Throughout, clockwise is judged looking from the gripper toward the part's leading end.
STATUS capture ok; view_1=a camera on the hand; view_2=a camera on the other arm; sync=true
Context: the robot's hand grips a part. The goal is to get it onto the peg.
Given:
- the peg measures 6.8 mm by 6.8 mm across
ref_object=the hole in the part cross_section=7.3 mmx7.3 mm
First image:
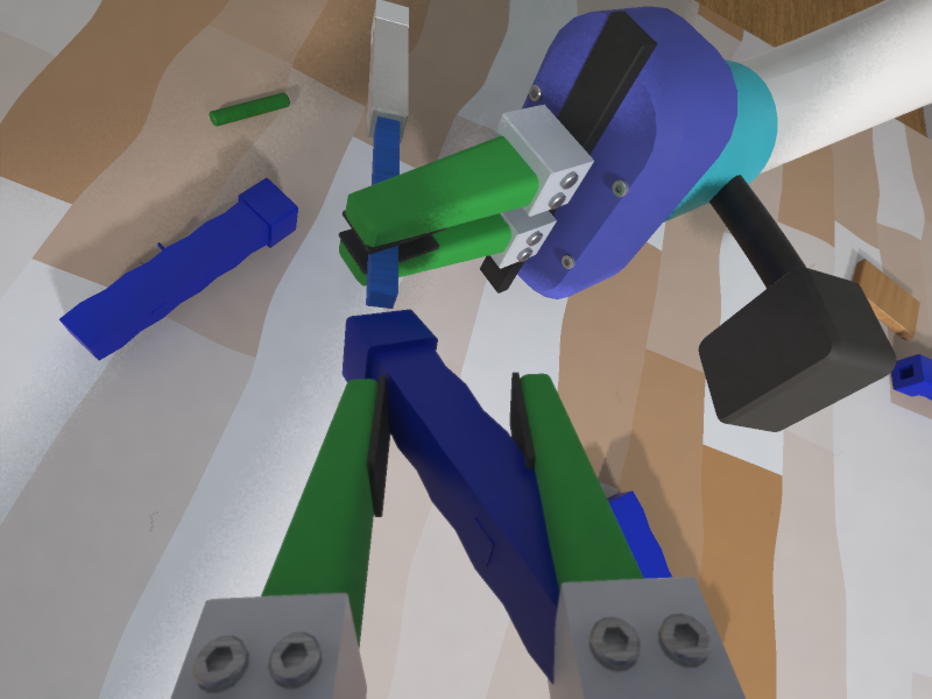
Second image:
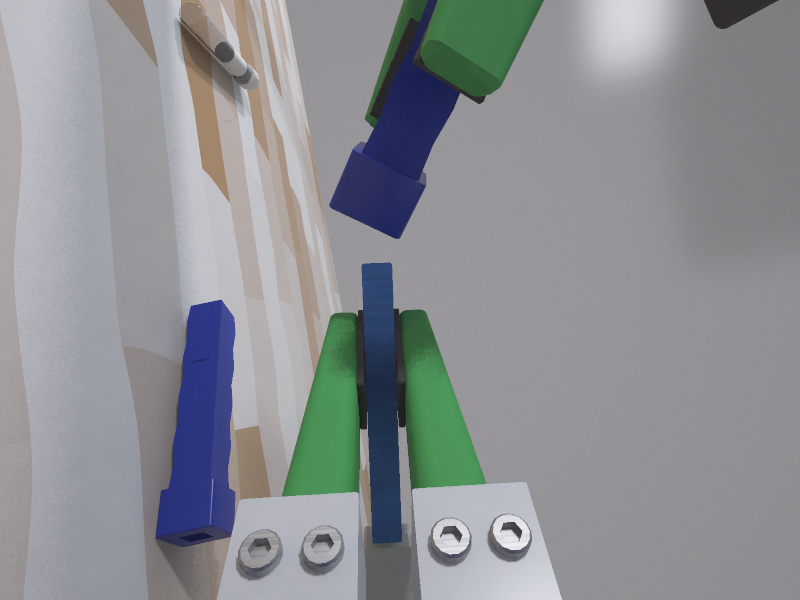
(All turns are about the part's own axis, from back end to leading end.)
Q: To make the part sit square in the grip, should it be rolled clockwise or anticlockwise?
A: anticlockwise
